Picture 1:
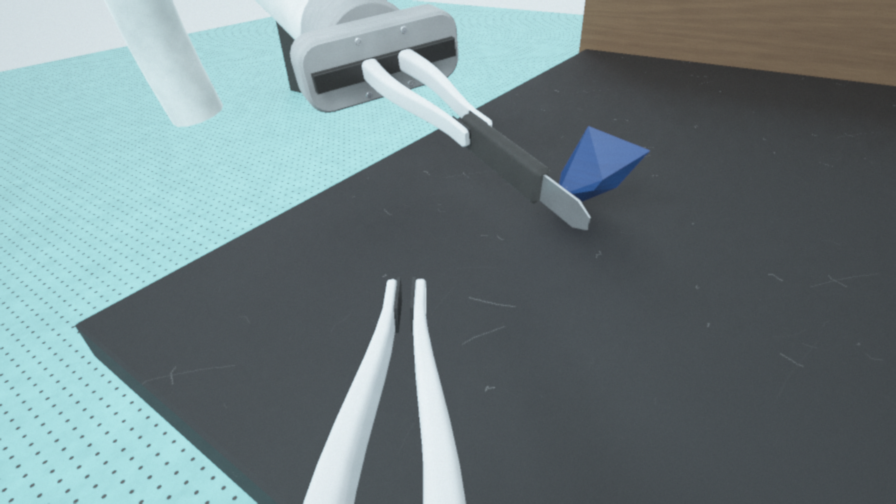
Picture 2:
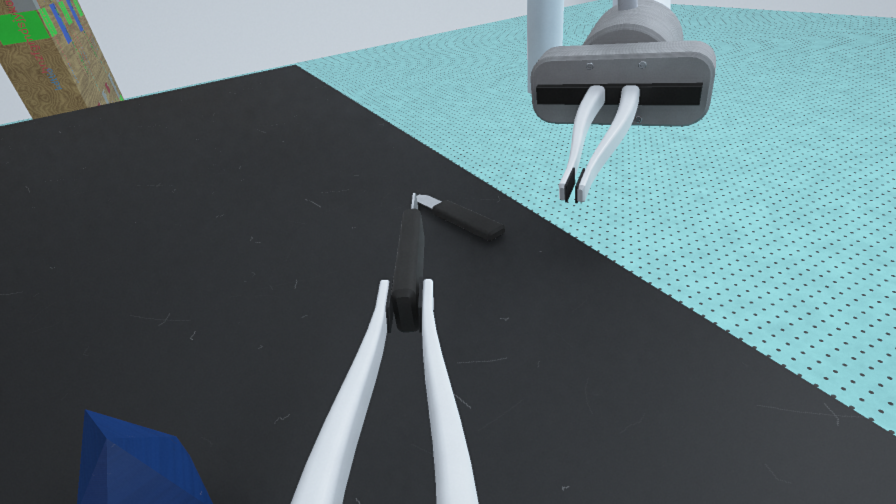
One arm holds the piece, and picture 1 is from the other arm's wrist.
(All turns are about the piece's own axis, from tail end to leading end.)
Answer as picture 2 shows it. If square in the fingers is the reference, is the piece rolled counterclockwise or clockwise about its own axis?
counterclockwise
